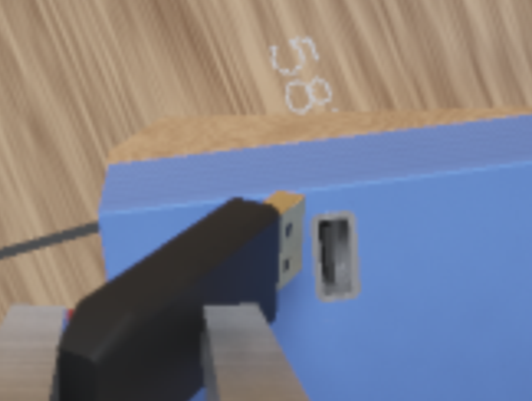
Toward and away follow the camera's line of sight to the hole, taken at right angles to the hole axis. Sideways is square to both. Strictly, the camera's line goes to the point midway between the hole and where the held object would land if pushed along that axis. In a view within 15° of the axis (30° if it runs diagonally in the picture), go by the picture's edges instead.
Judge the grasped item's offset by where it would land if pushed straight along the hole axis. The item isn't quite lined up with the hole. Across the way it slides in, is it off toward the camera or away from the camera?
toward
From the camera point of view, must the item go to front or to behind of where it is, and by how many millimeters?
To behind, 9.2 mm
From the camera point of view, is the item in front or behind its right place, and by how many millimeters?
In front, 9.2 mm
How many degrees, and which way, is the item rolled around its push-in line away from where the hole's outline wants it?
9° clockwise.
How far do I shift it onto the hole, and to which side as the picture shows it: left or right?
5.1 mm to the right
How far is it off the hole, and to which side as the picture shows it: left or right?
5.1 mm to the left
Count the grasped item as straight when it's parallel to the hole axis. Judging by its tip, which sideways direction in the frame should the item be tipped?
Left
